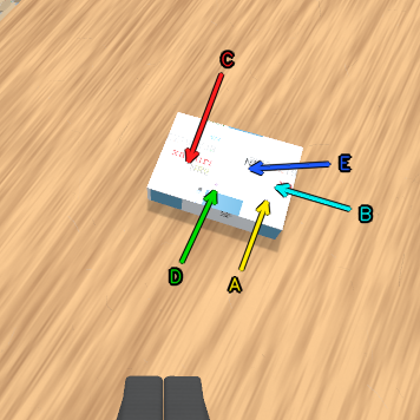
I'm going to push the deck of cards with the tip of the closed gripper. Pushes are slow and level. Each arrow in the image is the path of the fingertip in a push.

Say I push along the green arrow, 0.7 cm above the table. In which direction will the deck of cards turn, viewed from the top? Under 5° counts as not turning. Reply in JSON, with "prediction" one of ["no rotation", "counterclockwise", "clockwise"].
{"prediction": "no rotation"}

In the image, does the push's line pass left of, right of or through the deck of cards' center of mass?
Through it

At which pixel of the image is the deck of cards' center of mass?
(224, 173)

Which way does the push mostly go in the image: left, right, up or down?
up

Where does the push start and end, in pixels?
From (181, 261) to (214, 192)
